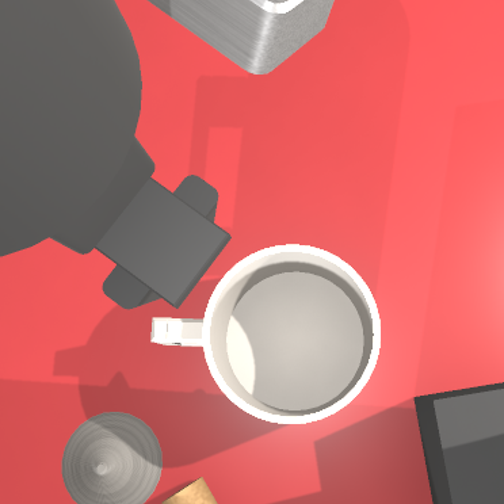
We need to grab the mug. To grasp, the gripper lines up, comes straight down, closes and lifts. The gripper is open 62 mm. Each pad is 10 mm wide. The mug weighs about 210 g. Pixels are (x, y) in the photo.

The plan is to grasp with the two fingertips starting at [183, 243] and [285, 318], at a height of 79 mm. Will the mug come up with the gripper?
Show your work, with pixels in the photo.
Way in: clear.
Between the pads: nothing. They close 3 mm short of it.
Answer: No
